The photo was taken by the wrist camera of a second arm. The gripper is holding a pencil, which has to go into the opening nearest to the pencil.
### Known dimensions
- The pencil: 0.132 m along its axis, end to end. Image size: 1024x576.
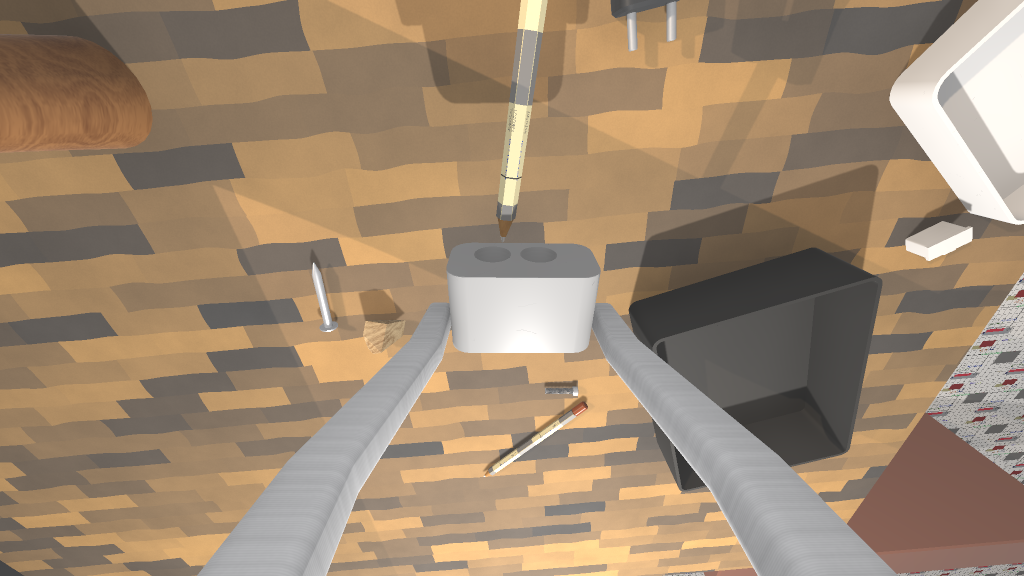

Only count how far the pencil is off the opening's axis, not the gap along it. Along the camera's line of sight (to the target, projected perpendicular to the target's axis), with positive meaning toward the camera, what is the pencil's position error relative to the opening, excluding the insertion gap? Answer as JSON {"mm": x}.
{"mm": 1.7}
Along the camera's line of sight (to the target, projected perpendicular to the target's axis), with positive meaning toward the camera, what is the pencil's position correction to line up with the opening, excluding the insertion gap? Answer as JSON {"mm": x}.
{"mm": -1.7}
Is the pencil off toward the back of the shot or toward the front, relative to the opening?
Toward the front
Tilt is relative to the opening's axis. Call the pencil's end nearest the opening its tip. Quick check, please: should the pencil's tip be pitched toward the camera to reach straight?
Yes
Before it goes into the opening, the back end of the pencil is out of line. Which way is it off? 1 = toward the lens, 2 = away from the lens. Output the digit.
1
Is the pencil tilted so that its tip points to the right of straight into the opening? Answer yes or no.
no
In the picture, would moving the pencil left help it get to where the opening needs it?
Yes
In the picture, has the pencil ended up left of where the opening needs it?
No
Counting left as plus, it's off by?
-4.1 mm
